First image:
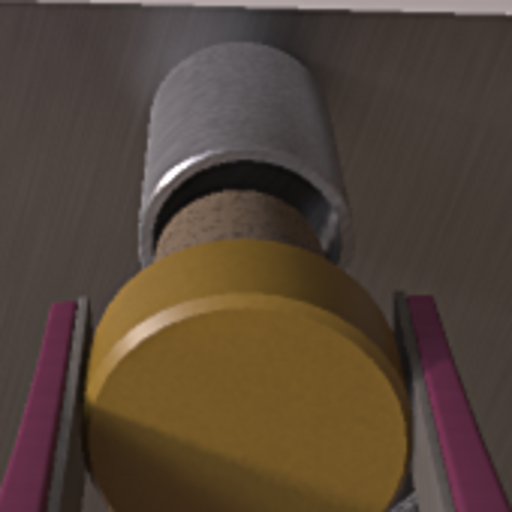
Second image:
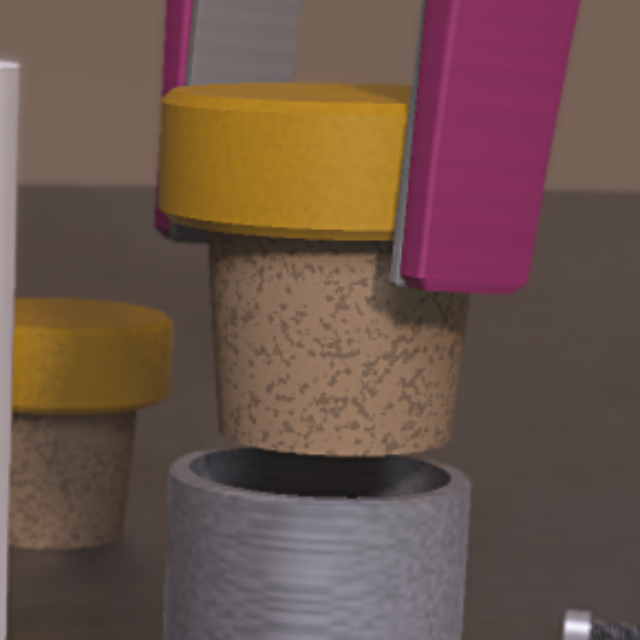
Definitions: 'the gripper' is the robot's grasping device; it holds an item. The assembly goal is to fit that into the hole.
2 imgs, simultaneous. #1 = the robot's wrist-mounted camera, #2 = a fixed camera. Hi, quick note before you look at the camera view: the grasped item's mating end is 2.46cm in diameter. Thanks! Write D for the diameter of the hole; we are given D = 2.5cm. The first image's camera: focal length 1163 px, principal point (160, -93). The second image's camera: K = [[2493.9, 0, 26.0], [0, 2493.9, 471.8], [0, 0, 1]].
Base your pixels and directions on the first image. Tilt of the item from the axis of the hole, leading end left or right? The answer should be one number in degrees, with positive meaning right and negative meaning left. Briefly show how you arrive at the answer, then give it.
Leading end at (239, 266)
30 mm back along its center line: (245, 431)
If it were straight, that would be at (246, 435)
The difference has a component of 0.3 px left
At about 9.64 px/mm, that's 0.3 / 9.64 = 0.0 mm
Its back end leans asin(0.0 / 30) = 0° that way
So: 0
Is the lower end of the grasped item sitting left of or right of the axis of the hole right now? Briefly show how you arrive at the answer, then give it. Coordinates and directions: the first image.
Leading end at (239, 266), hole at (246, 244)
Gap along the axis ≈ 3.8 mm
Pushed straight in, it lands at (238, 249)
Its miss has a component of 7.7 px left
Scale that way ≈ 7.61 px/mm
Offset = 7.7 / 7.61 = 1.0 mm
So: Left
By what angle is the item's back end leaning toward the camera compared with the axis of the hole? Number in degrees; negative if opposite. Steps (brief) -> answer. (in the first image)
Leading end at (239, 266)
30 mm back along its center line: (245, 431)
If it were straight, that would be at (246, 435)
The difference has a component of 3.9 px toward the camera
At about 7.97 px/mm, that's 3.9 / 7.97 = 0.5 mm
Its back end leans asin(0.5 / 30) = 1° that way, so its leading end points away from the camera
So: 1
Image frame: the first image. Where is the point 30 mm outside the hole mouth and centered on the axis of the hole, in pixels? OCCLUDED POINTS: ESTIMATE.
(254, 403)
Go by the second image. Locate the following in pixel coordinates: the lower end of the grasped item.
(334, 432)
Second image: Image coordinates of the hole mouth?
(319, 470)
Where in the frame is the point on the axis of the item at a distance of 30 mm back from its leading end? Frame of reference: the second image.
(346, 114)
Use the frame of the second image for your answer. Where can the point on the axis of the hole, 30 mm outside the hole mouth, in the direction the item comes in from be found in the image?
(335, 155)
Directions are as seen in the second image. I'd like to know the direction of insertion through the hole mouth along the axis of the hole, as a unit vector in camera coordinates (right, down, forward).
[-0.03, 0.98, 0.20]
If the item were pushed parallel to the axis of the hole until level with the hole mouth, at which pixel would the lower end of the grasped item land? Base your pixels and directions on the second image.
(332, 472)
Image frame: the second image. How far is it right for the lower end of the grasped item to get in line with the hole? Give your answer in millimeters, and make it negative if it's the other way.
-1.2
